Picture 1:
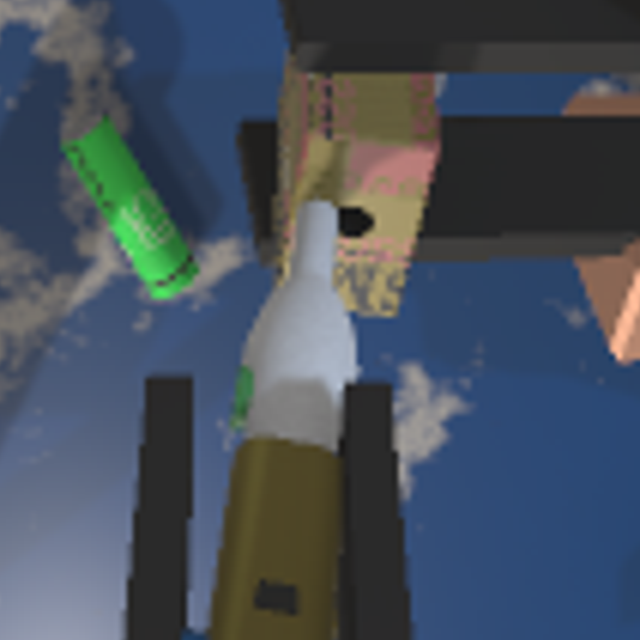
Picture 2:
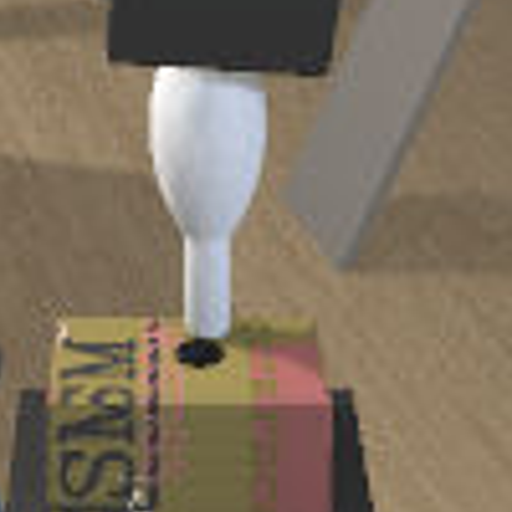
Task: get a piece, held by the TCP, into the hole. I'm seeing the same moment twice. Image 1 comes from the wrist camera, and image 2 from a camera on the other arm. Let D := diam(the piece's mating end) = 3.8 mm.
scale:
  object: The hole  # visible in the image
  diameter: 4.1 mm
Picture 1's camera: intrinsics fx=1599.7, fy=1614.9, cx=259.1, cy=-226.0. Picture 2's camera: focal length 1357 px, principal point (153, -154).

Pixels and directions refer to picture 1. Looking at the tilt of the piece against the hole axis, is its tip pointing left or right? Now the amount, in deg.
Right, 5°

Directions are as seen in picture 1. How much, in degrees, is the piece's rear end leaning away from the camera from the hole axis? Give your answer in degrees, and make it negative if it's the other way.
0

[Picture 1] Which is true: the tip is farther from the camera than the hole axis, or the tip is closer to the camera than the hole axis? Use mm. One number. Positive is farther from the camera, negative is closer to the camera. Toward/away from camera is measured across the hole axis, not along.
-1.3

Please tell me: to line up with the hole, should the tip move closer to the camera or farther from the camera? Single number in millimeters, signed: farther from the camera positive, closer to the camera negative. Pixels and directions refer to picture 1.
+1.3
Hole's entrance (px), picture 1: (351, 222)
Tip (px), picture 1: (317, 214)
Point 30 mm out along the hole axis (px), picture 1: (358, 528)
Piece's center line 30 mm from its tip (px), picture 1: (282, 517)
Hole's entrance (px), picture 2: (199, 353)
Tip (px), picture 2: (208, 327)
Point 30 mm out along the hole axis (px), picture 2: (202, 1)
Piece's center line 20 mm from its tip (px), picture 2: (207, 95)
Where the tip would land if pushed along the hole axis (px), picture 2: (208, 330)
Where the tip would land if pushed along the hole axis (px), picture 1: (317, 211)
